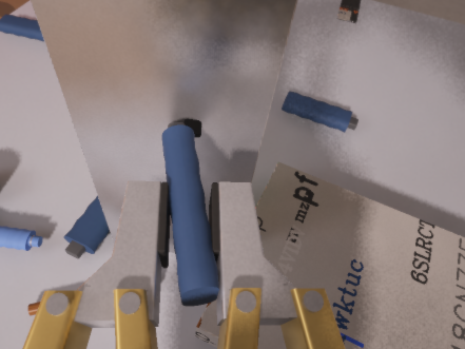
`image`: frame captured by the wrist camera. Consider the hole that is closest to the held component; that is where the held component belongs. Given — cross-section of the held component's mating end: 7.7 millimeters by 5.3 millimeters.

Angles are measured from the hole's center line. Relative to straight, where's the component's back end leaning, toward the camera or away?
It's leaning away from the camera.

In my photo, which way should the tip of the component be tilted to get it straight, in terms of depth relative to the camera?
Away from the camera

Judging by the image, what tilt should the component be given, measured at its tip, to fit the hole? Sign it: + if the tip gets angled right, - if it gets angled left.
16°

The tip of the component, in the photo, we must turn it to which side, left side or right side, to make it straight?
right

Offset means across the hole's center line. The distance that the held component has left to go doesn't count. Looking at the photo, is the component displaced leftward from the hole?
Yes
